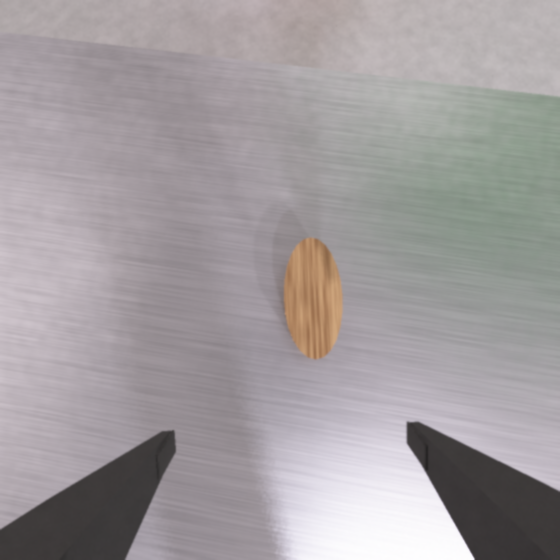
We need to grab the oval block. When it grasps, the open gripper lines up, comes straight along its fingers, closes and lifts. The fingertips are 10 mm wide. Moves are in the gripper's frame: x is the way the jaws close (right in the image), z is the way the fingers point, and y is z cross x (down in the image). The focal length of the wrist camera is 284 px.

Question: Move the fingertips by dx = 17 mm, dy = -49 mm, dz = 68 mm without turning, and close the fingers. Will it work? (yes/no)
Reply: no

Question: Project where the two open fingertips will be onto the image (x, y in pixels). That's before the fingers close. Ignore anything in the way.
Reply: (234, 300) and (385, 293)

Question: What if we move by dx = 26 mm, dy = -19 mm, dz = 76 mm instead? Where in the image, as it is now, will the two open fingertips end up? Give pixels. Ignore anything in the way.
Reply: (252, 342) and (396, 337)

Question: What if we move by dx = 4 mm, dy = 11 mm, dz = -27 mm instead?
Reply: (158, 522) and (452, 512)
